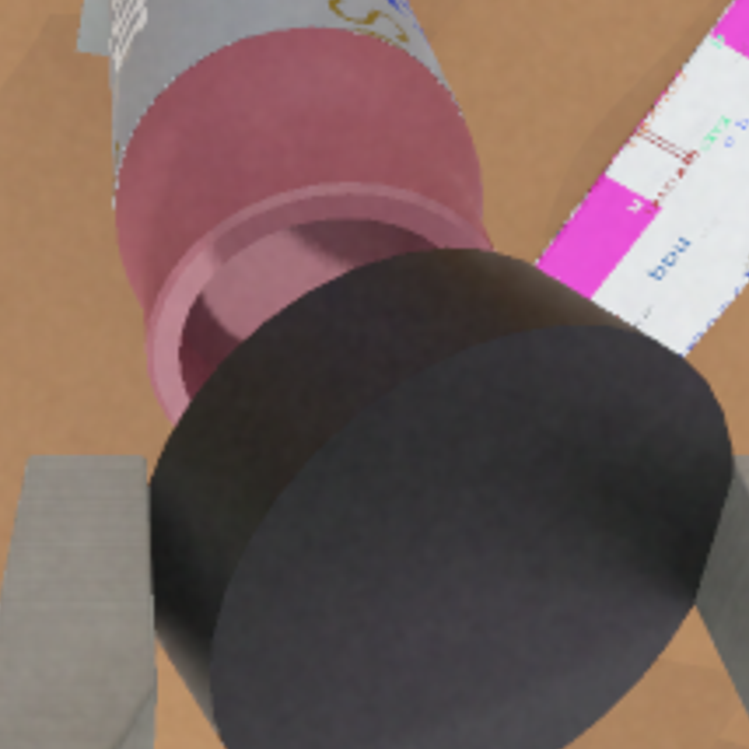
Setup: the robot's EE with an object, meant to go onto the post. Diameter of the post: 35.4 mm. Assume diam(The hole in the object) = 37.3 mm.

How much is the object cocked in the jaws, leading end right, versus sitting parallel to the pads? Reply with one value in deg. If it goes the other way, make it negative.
-20
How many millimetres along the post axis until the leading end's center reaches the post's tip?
27.3 mm
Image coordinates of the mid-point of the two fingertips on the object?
(423,519)
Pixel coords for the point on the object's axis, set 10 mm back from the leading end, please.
(453,569)
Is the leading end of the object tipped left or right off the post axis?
left
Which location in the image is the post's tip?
(328,350)
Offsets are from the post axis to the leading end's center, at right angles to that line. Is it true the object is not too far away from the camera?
Yes
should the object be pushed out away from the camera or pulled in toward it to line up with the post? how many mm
pushed out away from the camera, 4.8 mm
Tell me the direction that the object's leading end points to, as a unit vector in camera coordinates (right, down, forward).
[-0.34, -0.50, 0.80]
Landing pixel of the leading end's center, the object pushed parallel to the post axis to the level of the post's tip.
(334,306)
